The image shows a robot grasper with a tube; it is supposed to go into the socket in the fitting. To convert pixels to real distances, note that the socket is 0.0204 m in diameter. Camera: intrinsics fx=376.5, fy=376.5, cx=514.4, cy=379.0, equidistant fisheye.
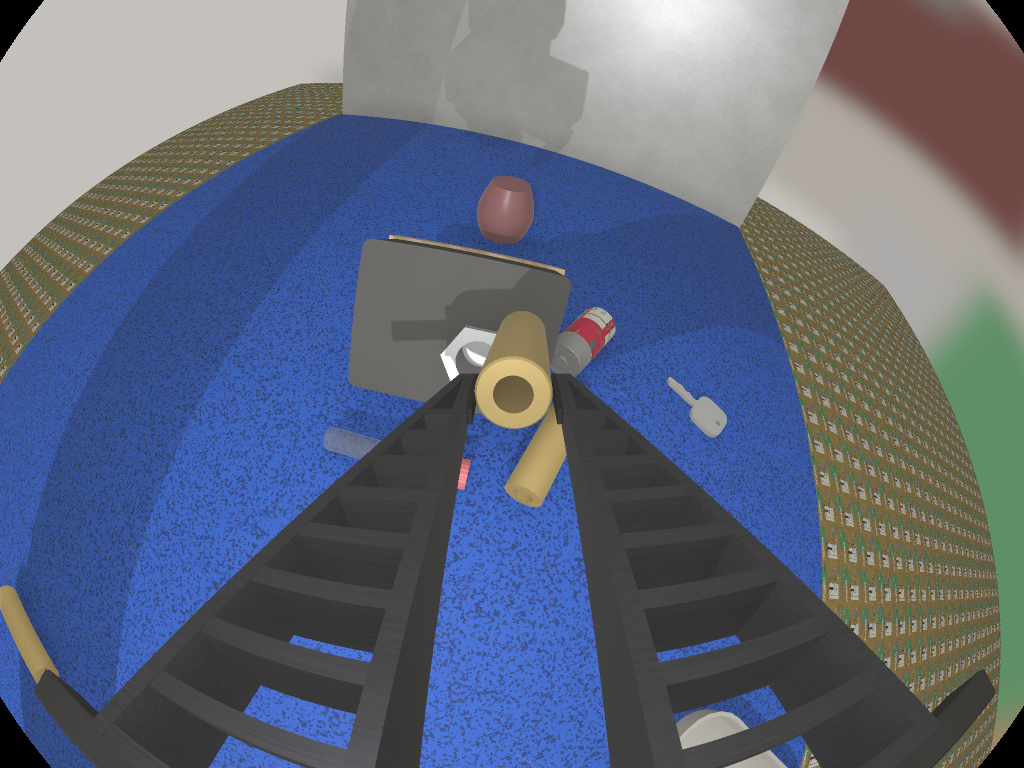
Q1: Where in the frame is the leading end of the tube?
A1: [522, 333]

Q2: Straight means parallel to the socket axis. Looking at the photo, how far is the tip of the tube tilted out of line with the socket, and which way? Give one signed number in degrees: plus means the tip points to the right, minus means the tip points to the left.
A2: 3°

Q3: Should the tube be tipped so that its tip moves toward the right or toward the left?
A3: Its tip should move toward the left.

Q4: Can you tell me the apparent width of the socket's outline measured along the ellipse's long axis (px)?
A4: 45 px

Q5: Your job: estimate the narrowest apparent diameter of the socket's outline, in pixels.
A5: 42 px

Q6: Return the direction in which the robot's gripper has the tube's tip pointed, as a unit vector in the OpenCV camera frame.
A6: [0.05, -0.34, 0.94]

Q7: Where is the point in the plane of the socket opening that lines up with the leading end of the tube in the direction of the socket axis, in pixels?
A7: [522, 331]

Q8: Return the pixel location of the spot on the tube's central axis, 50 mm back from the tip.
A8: [516, 370]

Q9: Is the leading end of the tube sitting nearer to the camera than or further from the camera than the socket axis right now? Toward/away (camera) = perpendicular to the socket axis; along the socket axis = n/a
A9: nearer

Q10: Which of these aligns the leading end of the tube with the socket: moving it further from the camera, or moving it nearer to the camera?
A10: further

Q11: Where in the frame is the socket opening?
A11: [477, 362]

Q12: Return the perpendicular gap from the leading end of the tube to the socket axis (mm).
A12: 25 mm
